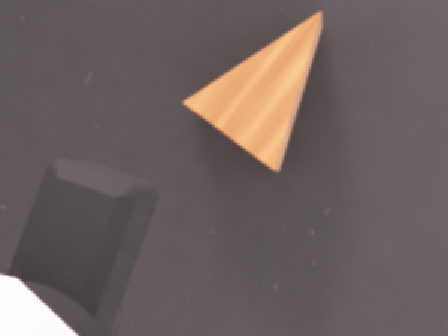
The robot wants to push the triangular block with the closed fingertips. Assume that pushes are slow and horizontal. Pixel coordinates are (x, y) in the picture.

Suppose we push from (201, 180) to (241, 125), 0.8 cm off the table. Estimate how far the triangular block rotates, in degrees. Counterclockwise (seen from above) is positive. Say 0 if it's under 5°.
0
